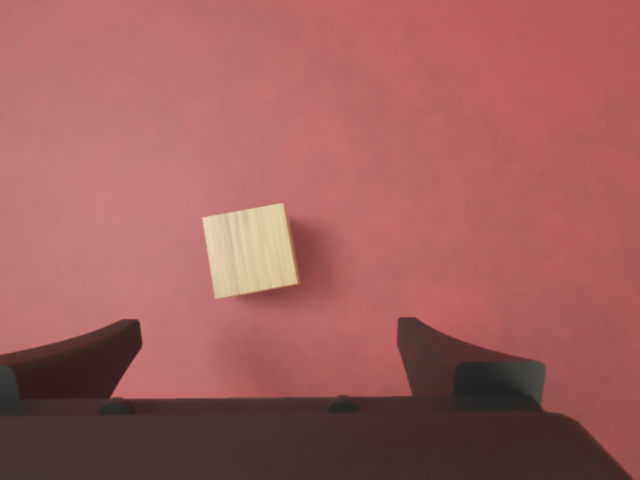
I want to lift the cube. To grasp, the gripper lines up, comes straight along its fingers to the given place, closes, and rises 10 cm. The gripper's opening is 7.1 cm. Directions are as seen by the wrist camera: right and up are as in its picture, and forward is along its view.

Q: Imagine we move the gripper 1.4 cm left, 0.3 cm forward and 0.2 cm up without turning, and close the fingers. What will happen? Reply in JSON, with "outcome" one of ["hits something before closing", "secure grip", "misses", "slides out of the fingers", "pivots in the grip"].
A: {"outcome": "misses"}

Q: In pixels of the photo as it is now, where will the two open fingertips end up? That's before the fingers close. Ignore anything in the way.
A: (96, 324) and (345, 322)

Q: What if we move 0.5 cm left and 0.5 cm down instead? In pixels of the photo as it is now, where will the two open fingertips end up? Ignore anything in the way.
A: (124, 350) and (380, 348)
